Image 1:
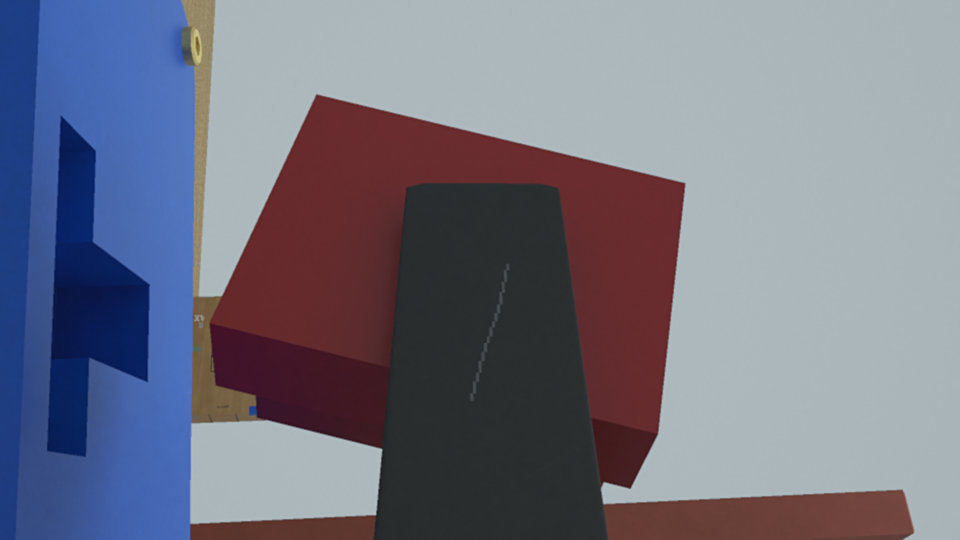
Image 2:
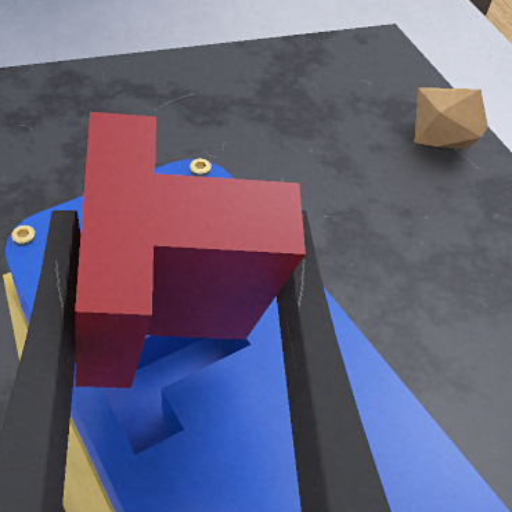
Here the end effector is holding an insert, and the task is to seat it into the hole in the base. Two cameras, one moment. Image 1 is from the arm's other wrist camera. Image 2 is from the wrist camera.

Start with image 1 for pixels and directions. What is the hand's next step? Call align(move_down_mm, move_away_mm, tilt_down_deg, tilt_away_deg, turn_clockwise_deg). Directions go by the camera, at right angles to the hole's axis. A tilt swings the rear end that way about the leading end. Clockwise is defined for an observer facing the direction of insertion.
align(0.5, 0.8, -16, 3, -27)
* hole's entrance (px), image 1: (107, 308)
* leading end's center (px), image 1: (270, 296)
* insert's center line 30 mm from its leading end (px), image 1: (568, 370)
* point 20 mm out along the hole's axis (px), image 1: (312, 300)
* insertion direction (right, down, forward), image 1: [-1.00, 0.04, -0.03]
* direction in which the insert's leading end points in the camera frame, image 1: [-0.97, -0.24, 0.03]
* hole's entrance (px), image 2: (170, 354)
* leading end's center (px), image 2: (164, 307)
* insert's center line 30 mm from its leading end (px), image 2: (187, 232)
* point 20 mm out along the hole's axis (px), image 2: (168, 293)
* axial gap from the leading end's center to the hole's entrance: 16.0 mm
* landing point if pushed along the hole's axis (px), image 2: (165, 354)
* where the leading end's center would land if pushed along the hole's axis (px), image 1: (105, 303)
